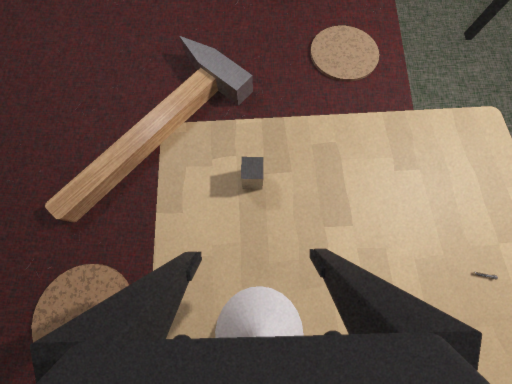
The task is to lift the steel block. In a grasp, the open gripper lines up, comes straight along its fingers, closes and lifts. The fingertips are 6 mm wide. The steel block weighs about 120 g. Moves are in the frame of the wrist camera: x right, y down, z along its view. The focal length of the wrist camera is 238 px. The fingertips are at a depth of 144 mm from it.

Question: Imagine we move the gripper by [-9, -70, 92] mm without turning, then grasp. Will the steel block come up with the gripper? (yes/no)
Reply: yes

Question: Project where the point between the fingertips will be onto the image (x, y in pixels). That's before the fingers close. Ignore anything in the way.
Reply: [247, 160]

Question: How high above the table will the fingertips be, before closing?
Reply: 24 mm

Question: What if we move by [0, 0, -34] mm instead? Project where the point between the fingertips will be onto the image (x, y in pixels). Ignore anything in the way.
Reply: [255, 273]

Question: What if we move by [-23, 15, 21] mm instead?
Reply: [222, 268]

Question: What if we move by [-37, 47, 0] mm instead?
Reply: [193, 331]

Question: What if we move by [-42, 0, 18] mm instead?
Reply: [193, 247]

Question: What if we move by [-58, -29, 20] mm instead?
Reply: [170, 205]

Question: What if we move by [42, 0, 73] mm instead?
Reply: [301, 233]

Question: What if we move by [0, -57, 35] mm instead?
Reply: [255, 167]

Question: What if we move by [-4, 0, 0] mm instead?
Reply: [249, 254]
